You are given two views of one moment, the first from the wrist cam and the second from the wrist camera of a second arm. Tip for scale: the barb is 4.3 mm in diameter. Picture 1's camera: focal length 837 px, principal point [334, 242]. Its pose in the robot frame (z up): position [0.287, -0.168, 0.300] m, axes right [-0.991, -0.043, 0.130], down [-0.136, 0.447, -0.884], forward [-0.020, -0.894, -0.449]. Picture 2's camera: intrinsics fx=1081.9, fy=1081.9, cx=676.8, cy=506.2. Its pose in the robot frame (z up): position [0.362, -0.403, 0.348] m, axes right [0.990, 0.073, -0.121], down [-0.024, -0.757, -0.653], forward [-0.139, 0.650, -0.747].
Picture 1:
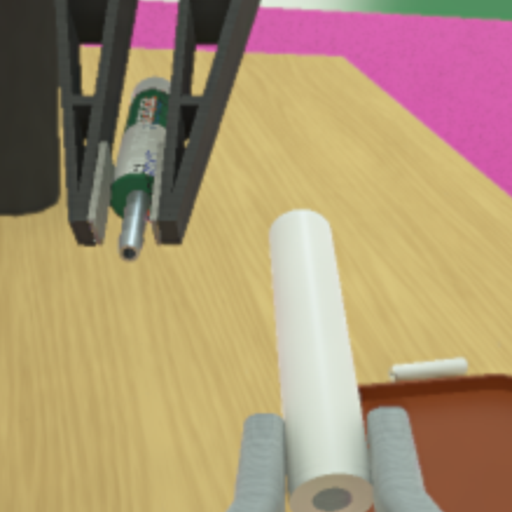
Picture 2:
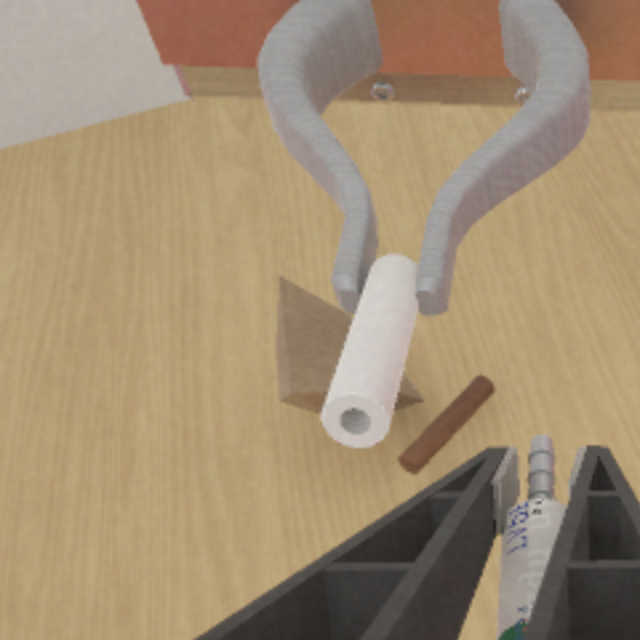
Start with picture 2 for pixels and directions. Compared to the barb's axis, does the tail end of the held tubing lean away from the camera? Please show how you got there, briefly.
Leading end at [355, 421]
30 mm back along its center line: [382, 329]
If it were straight, that would be at [378, 311]
The difference has a component of 16.6 px away from the camera
At about 4.79 px/mm, that's 16.6 / 4.79 = 3.5 mm
Its tail end leans asin(3.5 / 30) = 7° that way, so its leading end points towards the camera
=> Yes
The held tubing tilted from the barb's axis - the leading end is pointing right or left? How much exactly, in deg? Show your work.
Leading end at [355, 421]
30 mm back along its center line: [382, 329]
If it were straight, that would be at [378, 311]
The difference has a component of 4.7 px right
At about 6.0 px/mm, that's 4.7 / 6.0 = 0.8 mm
Its tail end leans asin(0.8 / 30) = 2° that way, so its leading end points left
=> 2° left
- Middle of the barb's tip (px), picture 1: [129, 253]
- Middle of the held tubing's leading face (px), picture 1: [299, 233]
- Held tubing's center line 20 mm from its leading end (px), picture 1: [310, 319]
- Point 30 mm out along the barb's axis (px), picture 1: [107, 374]
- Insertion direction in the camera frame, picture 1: [-0.11, -0.53, 0.84]
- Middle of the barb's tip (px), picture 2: [542, 442]
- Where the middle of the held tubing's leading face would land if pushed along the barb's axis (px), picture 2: [353, 432]
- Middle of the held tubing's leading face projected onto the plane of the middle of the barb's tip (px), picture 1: [298, 225]
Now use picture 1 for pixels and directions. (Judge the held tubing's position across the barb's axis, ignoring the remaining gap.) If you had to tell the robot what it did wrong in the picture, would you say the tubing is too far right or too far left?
I'd say it's too far right.
